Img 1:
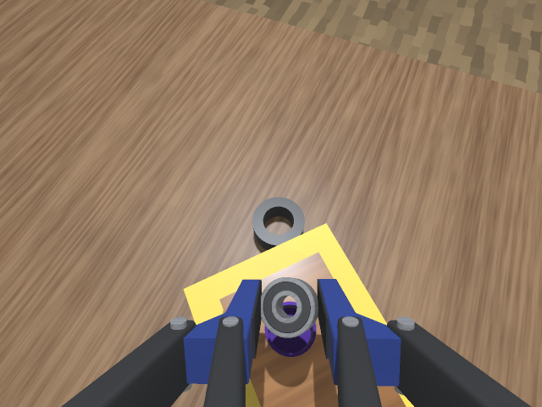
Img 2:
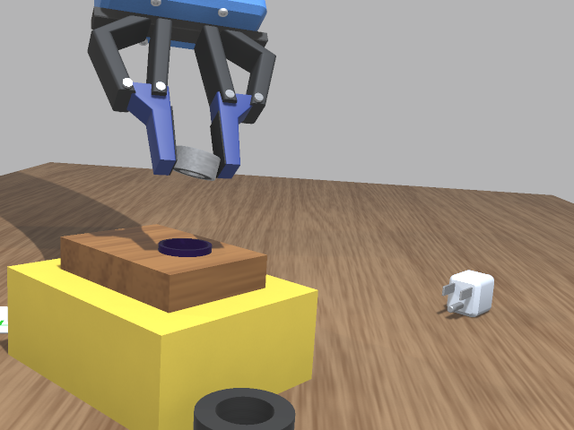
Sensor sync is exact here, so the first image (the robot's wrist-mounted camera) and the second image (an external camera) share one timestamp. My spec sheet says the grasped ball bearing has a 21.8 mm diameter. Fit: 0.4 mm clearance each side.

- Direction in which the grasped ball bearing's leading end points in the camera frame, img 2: [-0.25, 0.96, -0.11]
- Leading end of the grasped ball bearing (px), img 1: x=292, y=305
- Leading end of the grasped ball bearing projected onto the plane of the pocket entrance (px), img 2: x=189, y=246
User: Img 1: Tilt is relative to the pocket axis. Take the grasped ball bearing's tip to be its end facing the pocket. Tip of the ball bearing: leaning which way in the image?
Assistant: Right
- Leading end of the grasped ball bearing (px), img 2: x=192, y=174
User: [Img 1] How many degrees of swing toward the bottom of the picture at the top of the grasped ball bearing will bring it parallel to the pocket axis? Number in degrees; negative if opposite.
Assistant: -10
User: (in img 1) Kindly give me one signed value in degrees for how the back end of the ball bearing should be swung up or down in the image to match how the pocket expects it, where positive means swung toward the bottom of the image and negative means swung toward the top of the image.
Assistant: -10°
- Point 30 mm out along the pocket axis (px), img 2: x=187, y=182
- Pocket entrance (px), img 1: x=290, y=328
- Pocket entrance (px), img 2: x=185, y=244
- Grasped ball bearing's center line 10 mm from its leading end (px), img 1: x=286, y=306
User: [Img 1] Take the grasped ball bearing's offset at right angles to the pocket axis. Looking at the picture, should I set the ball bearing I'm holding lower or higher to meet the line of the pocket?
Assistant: lower
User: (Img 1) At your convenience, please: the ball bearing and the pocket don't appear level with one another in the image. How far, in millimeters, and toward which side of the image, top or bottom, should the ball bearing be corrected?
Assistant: Toward the bottom, 5.7 mm
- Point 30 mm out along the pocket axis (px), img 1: x=293, y=321
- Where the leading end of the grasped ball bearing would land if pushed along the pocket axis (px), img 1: x=289, y=316
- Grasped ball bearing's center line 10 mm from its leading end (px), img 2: x=197, y=153
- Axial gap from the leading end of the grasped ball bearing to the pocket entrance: 34.9 mm
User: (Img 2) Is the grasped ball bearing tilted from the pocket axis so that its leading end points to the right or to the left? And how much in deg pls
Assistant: 13 degrees left
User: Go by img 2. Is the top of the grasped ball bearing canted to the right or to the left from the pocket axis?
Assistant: Right
